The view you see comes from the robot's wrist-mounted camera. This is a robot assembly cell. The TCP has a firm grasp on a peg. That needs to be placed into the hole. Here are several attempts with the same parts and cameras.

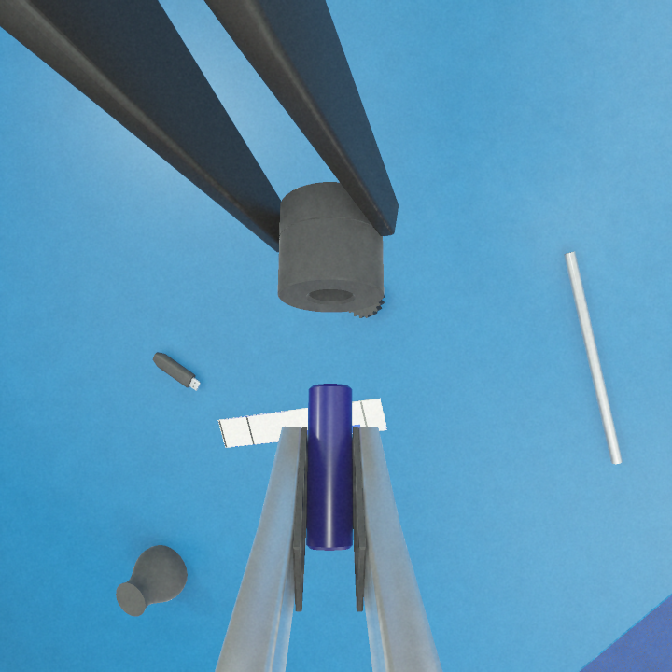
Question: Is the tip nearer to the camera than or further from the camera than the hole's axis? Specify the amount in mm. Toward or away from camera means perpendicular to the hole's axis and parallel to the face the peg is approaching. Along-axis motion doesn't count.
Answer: 0.0 mm
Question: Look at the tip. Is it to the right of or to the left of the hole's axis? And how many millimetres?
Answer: 0.0 mm

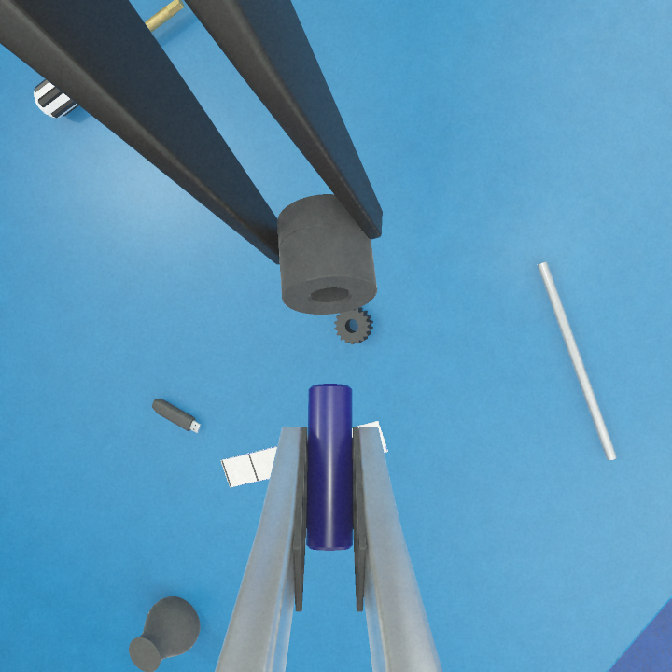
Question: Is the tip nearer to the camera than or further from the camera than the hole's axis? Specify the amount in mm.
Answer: 11.9 mm nearer
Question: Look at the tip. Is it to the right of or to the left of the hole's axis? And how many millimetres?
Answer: 2.0 mm left
